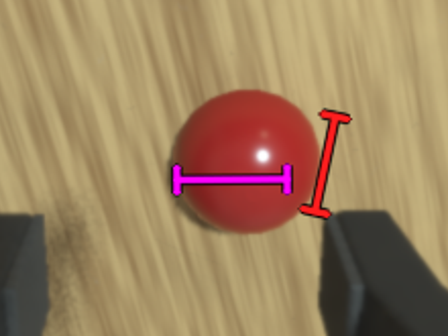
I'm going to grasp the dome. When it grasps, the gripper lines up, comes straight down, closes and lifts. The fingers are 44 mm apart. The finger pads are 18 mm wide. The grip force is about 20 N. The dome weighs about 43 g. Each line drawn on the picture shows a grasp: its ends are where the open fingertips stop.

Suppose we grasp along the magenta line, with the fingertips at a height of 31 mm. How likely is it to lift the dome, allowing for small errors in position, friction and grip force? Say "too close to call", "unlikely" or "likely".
unlikely
